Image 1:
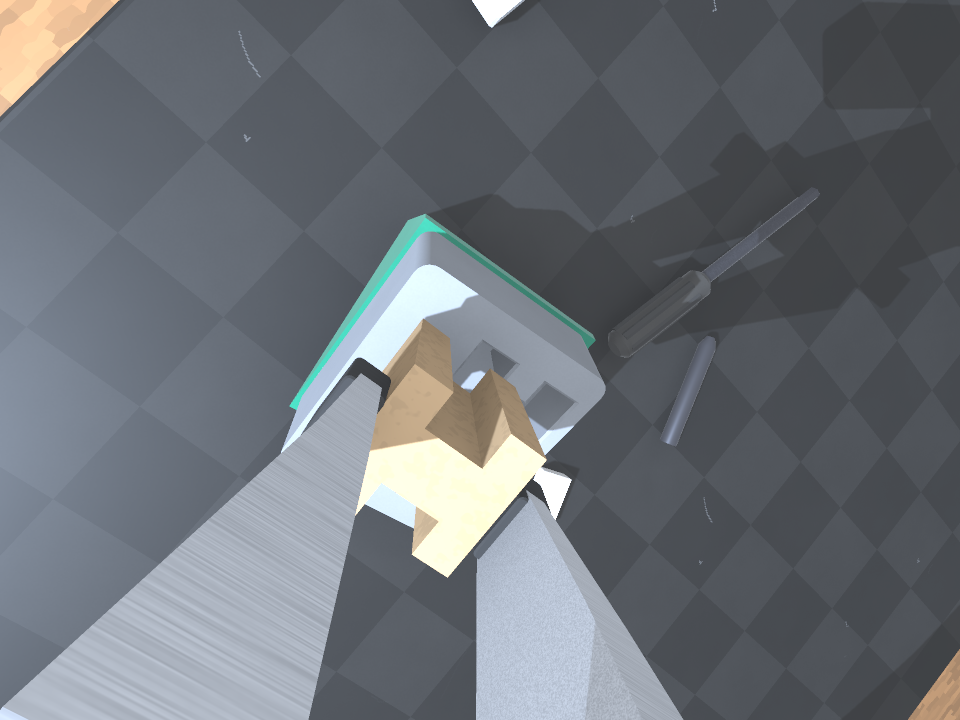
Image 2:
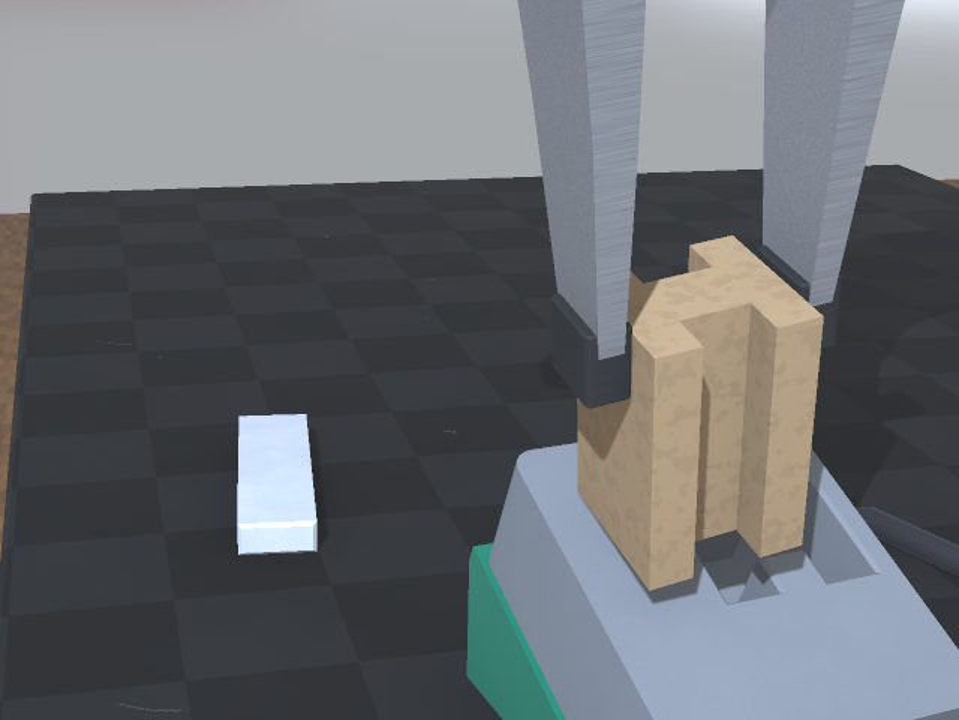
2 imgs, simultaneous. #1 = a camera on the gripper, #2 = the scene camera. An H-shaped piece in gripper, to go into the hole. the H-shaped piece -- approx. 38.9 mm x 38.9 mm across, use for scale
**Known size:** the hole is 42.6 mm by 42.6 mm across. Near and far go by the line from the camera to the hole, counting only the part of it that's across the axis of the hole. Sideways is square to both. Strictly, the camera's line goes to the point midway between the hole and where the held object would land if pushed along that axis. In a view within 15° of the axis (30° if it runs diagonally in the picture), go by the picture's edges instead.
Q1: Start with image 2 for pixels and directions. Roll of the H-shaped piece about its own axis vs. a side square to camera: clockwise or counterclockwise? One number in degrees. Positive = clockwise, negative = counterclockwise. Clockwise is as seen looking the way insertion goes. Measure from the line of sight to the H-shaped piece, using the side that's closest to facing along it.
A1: -29
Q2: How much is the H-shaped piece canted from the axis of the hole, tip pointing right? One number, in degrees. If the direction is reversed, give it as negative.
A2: 15
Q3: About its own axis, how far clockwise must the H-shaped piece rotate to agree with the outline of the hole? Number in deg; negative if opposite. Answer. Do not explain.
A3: -1
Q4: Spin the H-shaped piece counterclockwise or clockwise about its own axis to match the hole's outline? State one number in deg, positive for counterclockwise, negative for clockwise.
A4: 1
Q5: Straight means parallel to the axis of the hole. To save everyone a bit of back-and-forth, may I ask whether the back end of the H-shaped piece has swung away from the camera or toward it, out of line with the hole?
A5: Away
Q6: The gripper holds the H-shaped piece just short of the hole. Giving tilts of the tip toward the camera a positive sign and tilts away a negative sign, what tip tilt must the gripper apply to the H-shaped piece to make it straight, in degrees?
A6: -2°
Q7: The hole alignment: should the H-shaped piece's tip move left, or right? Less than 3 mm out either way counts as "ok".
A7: right
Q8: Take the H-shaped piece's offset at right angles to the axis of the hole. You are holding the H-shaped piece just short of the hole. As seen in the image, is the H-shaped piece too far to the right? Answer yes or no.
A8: No
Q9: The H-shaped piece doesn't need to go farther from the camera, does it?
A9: Yes, it does.
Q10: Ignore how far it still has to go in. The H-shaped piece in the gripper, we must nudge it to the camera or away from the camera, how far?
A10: Away from the camera, 18.7 mm.
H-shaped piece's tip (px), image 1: [434, 398]
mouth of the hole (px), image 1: [493, 415]
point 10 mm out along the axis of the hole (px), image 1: [495, 432]
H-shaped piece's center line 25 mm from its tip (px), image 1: [433, 423]
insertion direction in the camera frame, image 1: [-0.07, -0.48, 0.87]
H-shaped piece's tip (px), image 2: [686, 517]
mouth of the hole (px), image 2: [761, 520]
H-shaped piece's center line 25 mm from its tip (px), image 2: [690, 431]
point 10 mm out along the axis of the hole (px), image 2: [773, 492]
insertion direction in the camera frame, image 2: [-0.18, 0.74, 0.64]
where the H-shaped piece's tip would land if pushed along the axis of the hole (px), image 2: [677, 541]
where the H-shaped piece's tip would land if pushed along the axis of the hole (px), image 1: [434, 385]
